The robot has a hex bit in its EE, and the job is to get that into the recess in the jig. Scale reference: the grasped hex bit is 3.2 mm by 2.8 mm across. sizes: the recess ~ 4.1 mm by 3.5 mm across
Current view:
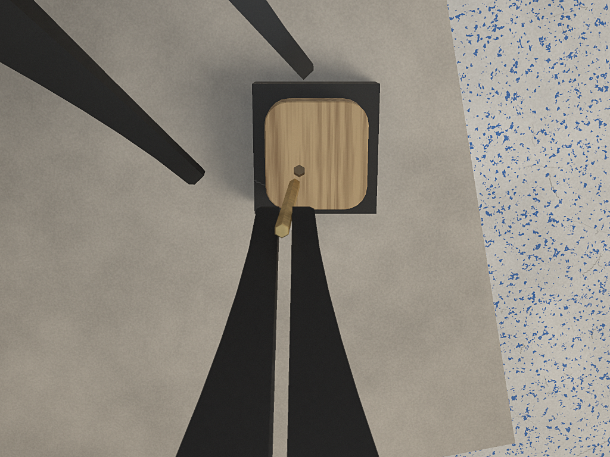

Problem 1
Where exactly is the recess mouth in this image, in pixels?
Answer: (299, 170)
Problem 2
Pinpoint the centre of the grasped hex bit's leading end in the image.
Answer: (294, 184)
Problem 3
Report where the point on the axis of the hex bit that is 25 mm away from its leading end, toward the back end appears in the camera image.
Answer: (289, 203)
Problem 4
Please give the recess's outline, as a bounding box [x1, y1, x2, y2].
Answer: [293, 165, 304, 176]
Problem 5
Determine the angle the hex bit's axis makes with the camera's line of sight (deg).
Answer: 11°
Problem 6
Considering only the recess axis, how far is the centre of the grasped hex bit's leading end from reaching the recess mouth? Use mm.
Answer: Can't tell exactly when looking along the axis: about 17 to 39 mm. A side view would settle it.
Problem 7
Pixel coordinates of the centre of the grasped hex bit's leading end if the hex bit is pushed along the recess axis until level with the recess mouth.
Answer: (295, 168)
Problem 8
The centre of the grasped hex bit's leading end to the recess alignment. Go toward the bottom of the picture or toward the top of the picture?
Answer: Down
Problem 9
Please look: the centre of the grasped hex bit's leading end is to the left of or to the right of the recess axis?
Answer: Left
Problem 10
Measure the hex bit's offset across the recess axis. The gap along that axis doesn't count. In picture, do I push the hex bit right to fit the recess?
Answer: Yes
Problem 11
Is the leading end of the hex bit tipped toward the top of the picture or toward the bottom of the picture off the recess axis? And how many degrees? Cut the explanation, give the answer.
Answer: Down, 1°
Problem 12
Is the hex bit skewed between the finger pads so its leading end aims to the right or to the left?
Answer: Right
